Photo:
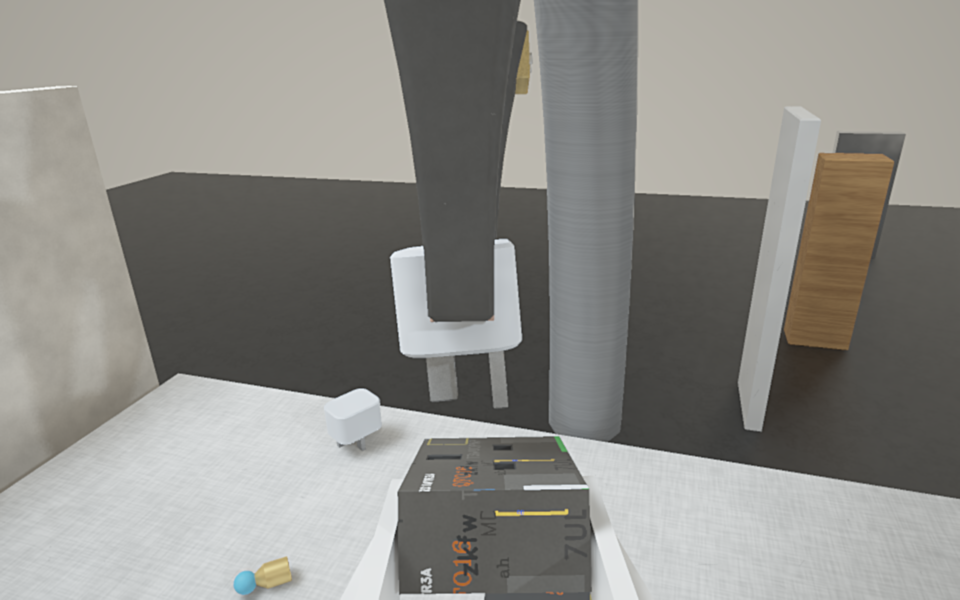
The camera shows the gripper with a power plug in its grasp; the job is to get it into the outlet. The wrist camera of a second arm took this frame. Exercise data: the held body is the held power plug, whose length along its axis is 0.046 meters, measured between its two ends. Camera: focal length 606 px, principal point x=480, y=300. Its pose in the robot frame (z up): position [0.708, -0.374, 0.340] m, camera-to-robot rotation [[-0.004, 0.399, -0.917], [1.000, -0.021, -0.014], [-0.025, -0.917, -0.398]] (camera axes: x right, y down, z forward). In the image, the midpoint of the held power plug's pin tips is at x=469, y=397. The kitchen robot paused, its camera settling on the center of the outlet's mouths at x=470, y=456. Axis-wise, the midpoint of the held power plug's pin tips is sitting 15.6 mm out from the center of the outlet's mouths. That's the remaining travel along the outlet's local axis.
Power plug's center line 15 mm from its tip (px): x=464, y=348
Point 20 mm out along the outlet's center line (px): x=469, y=386
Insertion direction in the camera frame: [0.02, 1.00, -0.02]
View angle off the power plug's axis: 74°
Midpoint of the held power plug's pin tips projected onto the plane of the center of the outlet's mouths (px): x=470, y=449
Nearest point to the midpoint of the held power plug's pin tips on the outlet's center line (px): x=469, y=401
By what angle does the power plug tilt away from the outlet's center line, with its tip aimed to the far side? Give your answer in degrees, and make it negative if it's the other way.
8
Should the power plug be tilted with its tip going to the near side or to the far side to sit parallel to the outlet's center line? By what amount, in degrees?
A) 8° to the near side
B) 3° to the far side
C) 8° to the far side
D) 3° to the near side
A
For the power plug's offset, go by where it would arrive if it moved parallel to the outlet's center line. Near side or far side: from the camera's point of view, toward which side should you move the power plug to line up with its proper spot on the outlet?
Near side
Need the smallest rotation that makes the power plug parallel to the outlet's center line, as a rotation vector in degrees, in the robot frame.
[-4, -8, -2]
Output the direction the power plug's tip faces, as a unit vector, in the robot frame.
[0.28, 0.07, -0.96]
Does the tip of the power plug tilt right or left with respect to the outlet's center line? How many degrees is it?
Right, 4°
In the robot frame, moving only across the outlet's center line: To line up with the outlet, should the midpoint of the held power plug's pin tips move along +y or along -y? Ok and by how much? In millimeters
+y, 0.3 mm
